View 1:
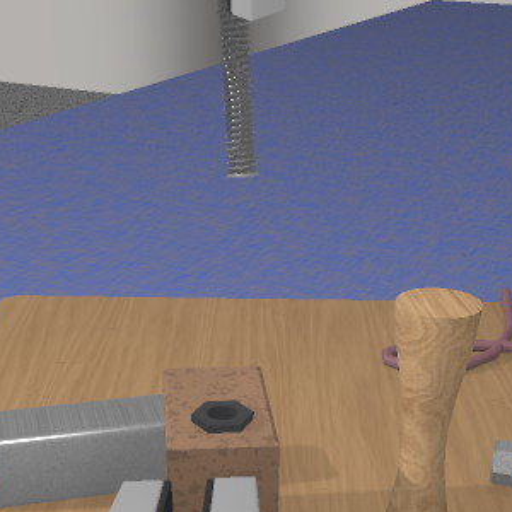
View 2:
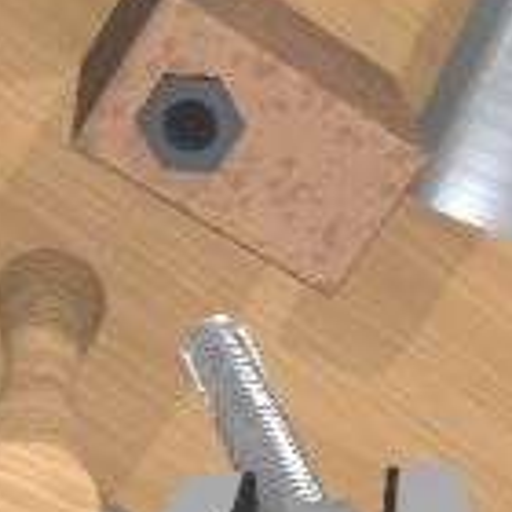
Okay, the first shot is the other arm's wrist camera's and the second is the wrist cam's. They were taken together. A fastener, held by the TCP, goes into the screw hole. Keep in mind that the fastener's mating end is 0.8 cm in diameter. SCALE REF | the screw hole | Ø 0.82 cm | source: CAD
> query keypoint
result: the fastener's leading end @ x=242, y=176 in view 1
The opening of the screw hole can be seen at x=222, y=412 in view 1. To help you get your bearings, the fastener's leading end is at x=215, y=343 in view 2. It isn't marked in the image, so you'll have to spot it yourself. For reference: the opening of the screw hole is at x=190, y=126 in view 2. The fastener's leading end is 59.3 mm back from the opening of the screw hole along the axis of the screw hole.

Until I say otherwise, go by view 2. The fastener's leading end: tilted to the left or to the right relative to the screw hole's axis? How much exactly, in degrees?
10 degrees left

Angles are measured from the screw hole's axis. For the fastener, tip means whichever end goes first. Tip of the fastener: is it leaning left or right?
Left.

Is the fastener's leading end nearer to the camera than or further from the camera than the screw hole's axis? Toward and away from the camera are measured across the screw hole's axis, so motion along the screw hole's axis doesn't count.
Further

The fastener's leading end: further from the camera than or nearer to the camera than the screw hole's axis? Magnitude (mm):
7.6 mm further

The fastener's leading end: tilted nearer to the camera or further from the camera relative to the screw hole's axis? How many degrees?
4 degrees nearer

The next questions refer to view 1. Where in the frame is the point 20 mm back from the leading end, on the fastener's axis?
x=237, y=85

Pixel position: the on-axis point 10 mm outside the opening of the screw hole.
x=222, y=377

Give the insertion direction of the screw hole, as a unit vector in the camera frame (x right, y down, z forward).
[-0.01, 0.86, 0.51]

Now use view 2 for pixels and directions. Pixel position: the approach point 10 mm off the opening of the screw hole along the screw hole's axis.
x=192, y=148

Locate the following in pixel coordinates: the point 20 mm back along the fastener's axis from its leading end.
x=253, y=427

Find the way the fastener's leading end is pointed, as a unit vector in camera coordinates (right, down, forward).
[-0.32, -0.54, 0.78]

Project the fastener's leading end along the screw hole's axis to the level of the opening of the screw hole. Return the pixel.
x=201, y=174

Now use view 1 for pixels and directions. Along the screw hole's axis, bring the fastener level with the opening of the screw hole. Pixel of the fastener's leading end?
x=242, y=403

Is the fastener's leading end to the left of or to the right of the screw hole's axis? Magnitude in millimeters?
5.1 mm right

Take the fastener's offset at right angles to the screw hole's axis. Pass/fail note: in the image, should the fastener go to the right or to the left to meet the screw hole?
To the left
